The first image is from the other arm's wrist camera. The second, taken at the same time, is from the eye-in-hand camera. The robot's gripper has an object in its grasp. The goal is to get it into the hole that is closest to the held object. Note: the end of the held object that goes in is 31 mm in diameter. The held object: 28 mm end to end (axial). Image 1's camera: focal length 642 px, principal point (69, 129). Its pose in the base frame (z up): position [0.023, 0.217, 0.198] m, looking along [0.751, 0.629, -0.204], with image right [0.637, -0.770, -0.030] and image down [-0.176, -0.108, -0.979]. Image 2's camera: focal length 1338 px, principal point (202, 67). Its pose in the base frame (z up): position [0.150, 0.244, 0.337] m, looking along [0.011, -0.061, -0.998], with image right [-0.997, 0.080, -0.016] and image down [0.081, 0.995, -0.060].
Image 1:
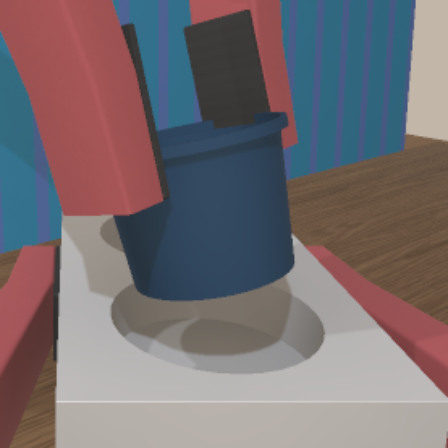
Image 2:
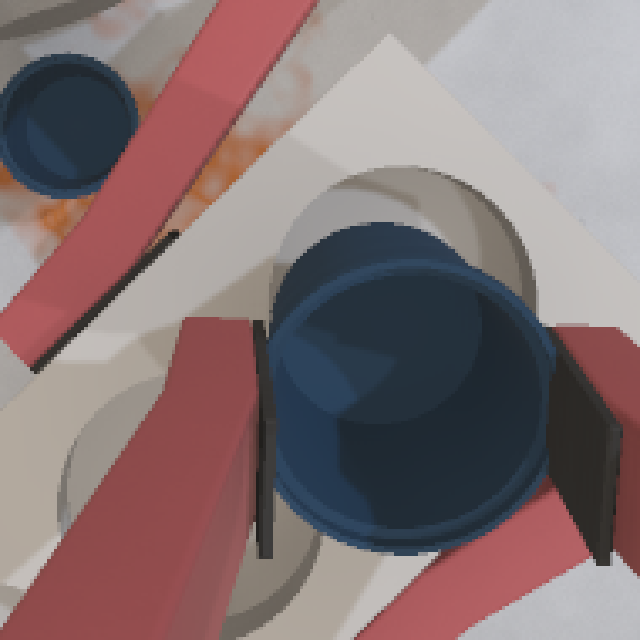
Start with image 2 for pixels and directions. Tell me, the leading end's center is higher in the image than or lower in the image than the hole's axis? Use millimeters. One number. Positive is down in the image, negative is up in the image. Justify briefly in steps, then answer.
Leading end at (378, 326), hole at (402, 299)
Gap along the axis ≈ 6.5 mm
Pushed straight in, it lands at (374, 321)
Its miss has a component of 21.8 px down in the image
Scale that way ≈ 6.85 px/mm
Offset = 21.8 / 6.85 = 3.2 mm
Answer: 3.2
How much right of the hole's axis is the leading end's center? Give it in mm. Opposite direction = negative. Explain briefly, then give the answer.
Leading end at (378, 326), hole at (402, 299)
Gap along the axis ≈ 6.5 mm
Pushed straight in, it lands at (374, 321)
Its miss has a component of 28.5 px left
Scale that way ≈ 6.81 px/mm
Offset = 28.5 / 6.81 = 4.2 mm
Answer: -4.2
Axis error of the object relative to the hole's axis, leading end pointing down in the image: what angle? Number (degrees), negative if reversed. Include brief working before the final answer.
Leading end at (378, 326)
20 mm back along its center line: (399, 384)
If it were straight, that would be at (393, 344)
The difference has a component of 40.7 px down in the image
At about 7.93 px/mm, that's 40.7 / 7.93 = 5.1 mm
Its tail end leans asin(5.1 / 20) = 15° that way, so its leading end points up in the image
Answer: -15
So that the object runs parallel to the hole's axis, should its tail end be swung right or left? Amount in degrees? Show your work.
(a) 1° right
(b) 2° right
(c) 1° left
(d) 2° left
Leading end at (378, 326)
20 mm back along its center line: (399, 384)
If it were straight, that would be at (393, 344)
The difference has a component of 6.4 px right
At about 7.85 px/mm, that's 6.4 / 7.85 = 0.8 mm
Its tail end leans asin(0.8 / 20) = 2° that way, so its leading end points left
Answer: d
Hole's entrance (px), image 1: (213, 314)
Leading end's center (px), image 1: (212, 271)
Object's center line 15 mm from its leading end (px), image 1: (197, 196)
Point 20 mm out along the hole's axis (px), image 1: (218, 214)
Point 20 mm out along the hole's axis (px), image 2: (419, 314)
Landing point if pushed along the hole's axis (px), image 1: (211, 302)
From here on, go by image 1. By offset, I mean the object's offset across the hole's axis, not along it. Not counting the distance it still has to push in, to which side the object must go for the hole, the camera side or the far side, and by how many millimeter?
To the camera side, 5.2 mm.
